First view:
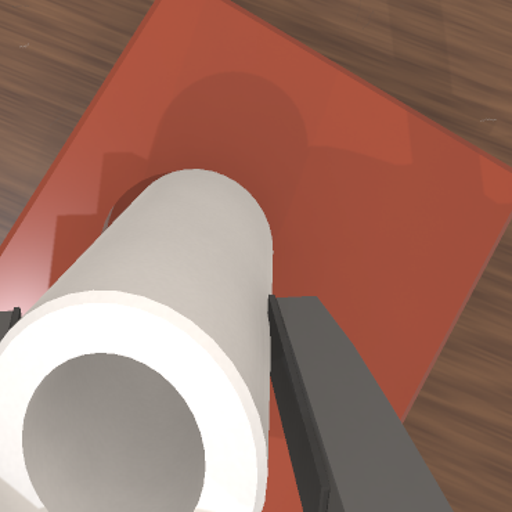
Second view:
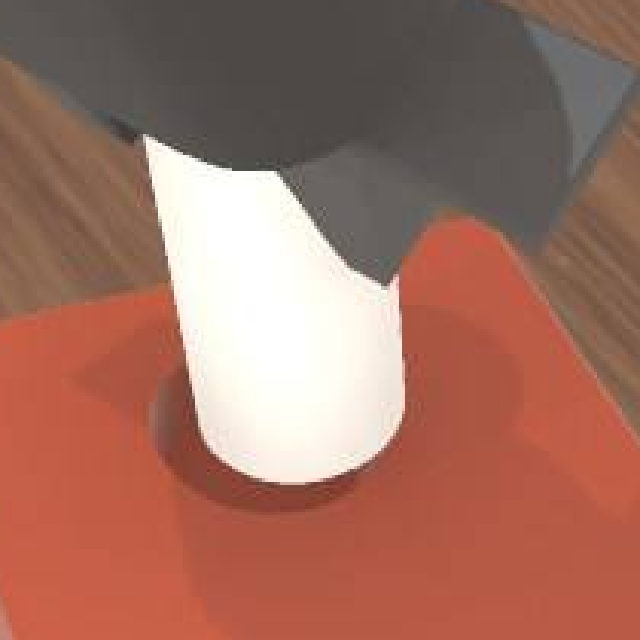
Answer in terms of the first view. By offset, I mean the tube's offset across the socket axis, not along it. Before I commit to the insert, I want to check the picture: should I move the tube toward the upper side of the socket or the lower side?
Move it toward the lower side in the picture.
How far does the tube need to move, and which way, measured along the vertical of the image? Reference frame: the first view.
3.9 mm toward the bottom
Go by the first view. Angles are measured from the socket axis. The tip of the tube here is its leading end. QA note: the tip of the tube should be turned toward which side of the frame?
Left
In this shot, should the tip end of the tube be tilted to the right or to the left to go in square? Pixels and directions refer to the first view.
It should be tilted to the left.
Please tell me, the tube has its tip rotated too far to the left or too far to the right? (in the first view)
Too far to the right.
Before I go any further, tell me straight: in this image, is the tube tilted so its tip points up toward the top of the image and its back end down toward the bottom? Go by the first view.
Yes
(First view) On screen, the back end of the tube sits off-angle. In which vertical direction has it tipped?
Down
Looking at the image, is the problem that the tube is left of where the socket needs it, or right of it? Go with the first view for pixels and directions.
It's right of it.
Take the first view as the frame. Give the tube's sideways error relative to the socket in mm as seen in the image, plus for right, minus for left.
+4.5 mm
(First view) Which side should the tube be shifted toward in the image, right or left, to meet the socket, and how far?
Left, 4.5 mm
